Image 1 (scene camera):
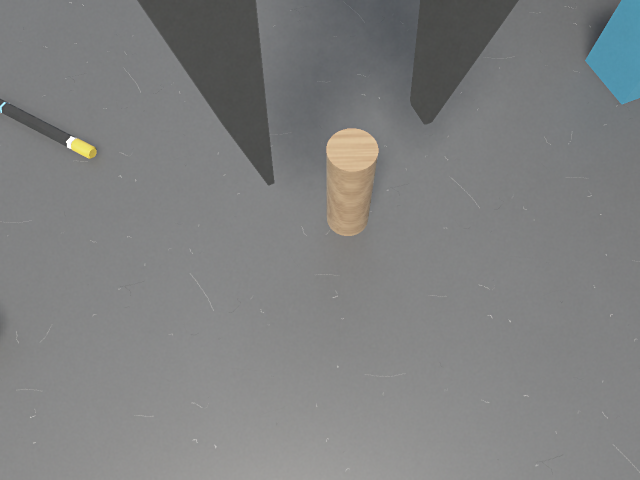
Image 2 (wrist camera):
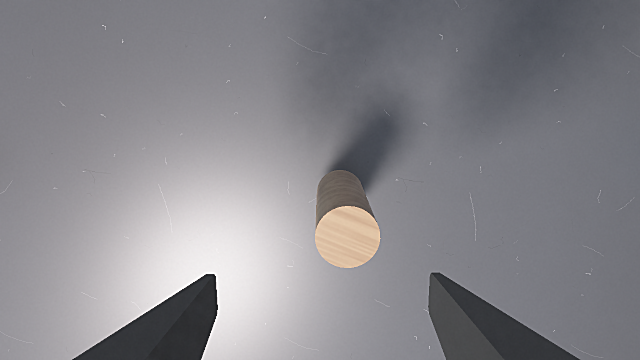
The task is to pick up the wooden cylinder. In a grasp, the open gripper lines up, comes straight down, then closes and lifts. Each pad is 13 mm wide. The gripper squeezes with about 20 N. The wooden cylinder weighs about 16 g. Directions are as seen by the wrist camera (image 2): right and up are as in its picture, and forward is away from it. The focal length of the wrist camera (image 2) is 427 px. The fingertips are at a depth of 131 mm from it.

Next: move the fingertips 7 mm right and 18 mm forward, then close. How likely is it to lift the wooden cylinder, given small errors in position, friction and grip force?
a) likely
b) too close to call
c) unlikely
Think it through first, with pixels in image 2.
Open fingertips: (249, 279) and (436, 278)
Their height above the table: 69 mm
Way in: clear.
Between the pads: nothing. They close 5 mm short of it.
Answer: c

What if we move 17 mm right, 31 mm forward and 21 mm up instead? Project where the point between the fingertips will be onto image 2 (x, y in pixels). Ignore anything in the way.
(366, 215)

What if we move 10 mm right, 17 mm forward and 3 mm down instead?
(350, 288)
